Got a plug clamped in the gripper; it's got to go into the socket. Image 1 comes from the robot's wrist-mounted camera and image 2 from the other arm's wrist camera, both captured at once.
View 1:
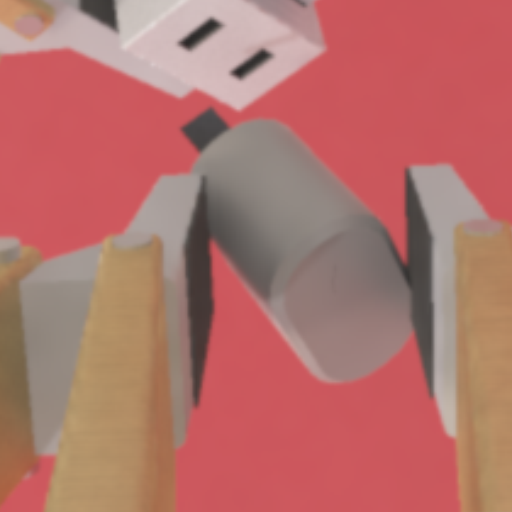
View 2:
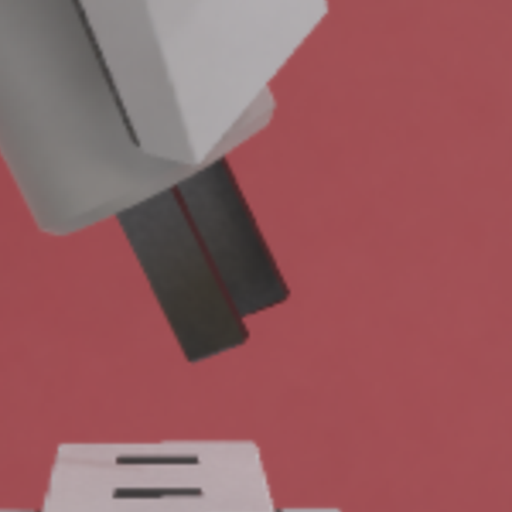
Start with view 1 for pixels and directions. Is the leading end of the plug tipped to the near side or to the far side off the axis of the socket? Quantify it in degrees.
far side, 16°
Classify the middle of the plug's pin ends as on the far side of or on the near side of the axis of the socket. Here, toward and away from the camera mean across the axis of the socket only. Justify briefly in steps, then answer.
View 1: leading end at (211, 144), socket at (226, 49)
View 2: leading end at (242, 330), socket at (157, 475)
Let g be the gap along the axis, d the offset away from view 1's camera, and s the offset to the right in view 1
s ≈ -5.4 mm
In view 1 it looks 14.8 mm out along the axis: 0.76 g + 0.65 d + 0.01 s = 14.8
In view 2 it looks 14.0 mm out along the axis: 0.97 g + 0.2 d + 0.15 s = 14.0
Solving: g = 13.9 mm, d = 6.6 mm
Answer: far side
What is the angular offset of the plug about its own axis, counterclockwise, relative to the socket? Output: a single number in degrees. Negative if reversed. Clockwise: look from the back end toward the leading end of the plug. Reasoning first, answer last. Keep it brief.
Across its leading end, its midline runs from (195, 155) to (226, 133)
Matched to the socket, that would run from (200, 159) to (222, 129)
So it's rolled about 24° clockwise
Answer: -24
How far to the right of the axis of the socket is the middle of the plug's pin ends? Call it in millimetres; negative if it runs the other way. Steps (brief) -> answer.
Leading end at (211, 144), socket at (226, 49)
Gap along the axis ≈ 14.0 mm
Pushed straight in, it lands at (200, 79)
Its miss has a component of 31.9 px left
Scale that way ≈ 5.85 px/mm
Offset = 31.9 / 5.85 = 5.5 mm
Answer: -5.5
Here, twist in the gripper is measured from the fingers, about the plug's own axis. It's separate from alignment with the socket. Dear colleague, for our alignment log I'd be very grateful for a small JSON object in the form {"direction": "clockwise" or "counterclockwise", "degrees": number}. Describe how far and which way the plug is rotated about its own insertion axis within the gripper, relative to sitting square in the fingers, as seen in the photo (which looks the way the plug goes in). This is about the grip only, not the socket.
{"direction": "counterclockwise", "degrees": 21}
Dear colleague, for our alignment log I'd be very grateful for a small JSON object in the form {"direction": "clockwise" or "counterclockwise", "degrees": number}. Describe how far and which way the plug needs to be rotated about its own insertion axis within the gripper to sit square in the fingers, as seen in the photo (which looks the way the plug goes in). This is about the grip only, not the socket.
{"direction": "clockwise", "degrees": 21}
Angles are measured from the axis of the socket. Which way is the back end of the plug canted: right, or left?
It's canted right.
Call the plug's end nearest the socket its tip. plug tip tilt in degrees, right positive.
-20
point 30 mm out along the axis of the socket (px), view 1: (256, 196)
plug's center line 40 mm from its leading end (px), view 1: (335, 286)
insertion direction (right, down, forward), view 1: [-0.20, -0.76, 0.62]
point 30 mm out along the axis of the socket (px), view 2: (155, 165)
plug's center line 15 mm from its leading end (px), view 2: (174, 190)
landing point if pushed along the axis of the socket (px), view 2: (242, 470)
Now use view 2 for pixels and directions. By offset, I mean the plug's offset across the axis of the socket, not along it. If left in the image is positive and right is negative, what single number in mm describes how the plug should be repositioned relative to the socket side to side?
+8.3 mm
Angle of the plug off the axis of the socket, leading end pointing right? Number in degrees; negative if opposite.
26
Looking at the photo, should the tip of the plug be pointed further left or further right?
It should be pointed further left.
